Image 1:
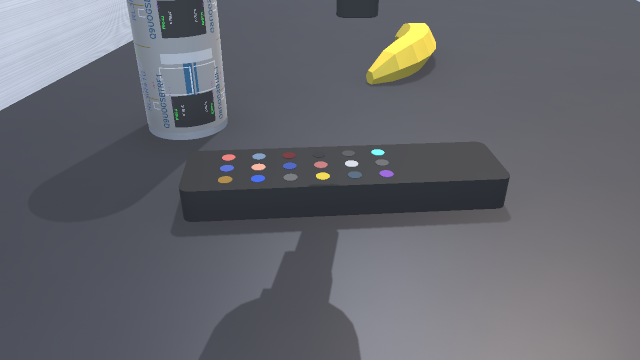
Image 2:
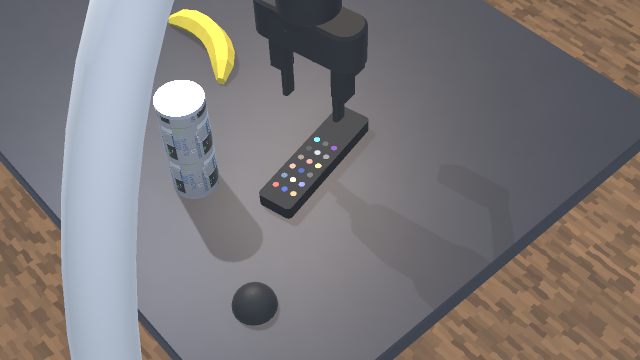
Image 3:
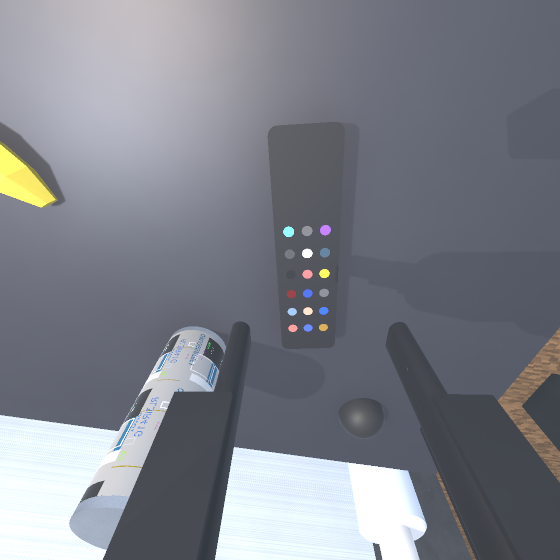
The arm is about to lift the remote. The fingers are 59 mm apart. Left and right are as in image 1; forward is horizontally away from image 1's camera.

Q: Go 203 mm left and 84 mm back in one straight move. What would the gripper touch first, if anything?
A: Nothing
